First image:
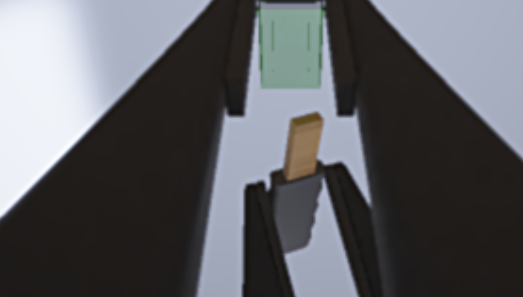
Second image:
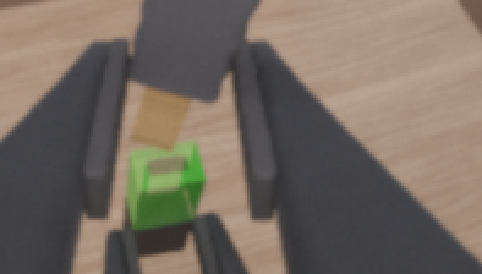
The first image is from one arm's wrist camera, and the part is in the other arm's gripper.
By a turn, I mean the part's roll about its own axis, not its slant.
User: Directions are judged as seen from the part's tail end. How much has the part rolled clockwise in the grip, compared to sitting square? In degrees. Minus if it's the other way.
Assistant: 12

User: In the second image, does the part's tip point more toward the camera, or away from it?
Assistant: Away

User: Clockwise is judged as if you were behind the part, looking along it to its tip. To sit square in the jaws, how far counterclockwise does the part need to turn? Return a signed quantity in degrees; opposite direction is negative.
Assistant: 12

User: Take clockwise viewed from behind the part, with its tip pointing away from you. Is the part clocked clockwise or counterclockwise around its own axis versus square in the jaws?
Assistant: Clockwise
